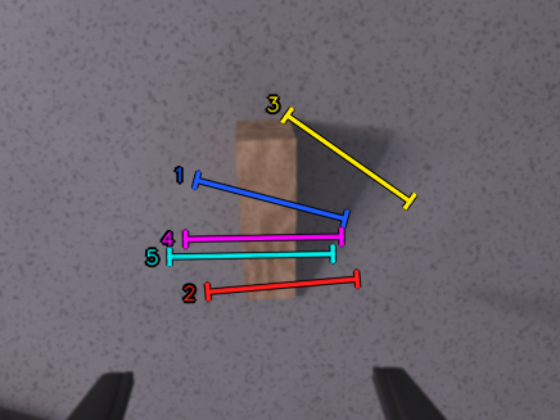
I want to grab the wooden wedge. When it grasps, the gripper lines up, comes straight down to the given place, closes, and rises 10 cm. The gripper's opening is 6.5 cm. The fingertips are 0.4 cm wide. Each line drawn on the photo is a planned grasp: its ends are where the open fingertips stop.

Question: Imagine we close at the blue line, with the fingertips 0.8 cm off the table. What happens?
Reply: It's held firmly, and lifts cleanly.
